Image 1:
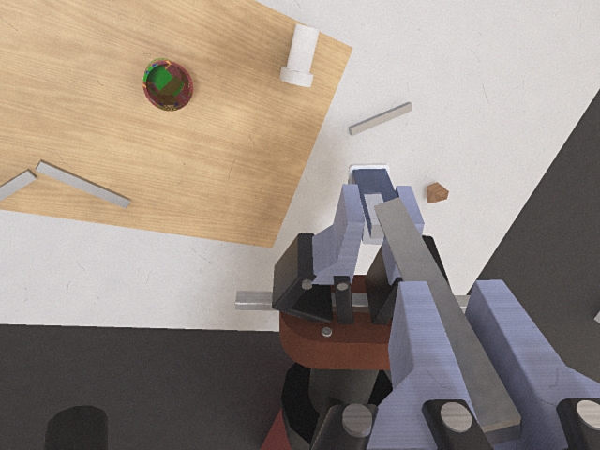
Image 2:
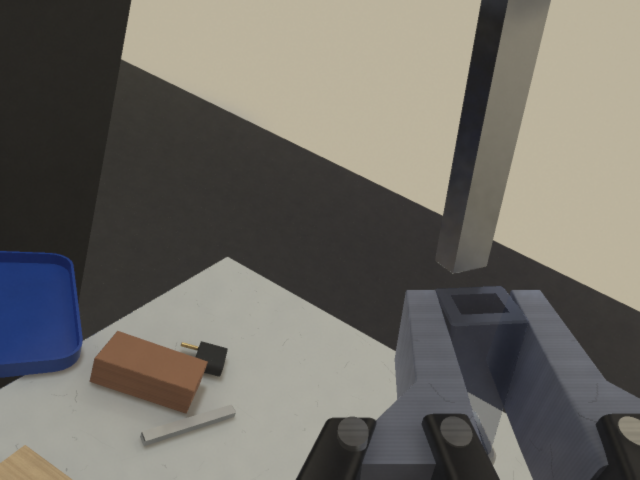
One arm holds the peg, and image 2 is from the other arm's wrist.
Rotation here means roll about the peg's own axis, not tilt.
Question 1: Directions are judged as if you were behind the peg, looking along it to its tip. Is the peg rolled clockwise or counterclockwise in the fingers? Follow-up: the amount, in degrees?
20.0° counterclockwise
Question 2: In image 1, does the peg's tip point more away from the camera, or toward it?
away
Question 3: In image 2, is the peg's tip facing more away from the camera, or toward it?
away
